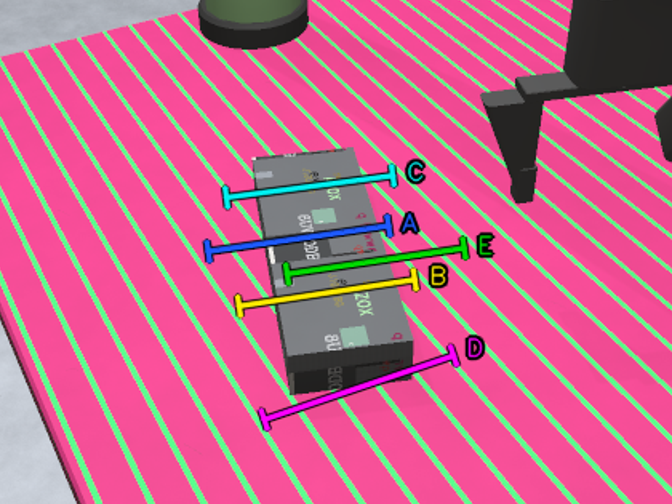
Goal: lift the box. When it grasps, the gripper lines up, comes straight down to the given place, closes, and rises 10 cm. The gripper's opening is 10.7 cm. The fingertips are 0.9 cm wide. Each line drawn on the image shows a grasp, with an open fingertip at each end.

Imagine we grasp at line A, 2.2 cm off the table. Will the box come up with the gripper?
Yes
